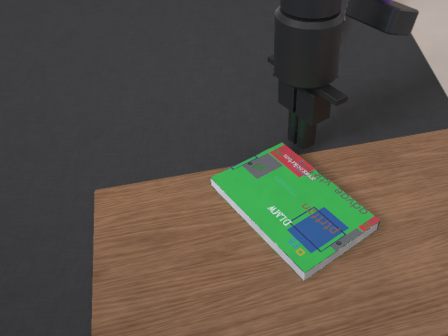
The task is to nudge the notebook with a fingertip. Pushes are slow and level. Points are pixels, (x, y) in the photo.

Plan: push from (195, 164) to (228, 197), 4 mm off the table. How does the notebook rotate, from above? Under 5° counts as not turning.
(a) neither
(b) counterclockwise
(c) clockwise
b
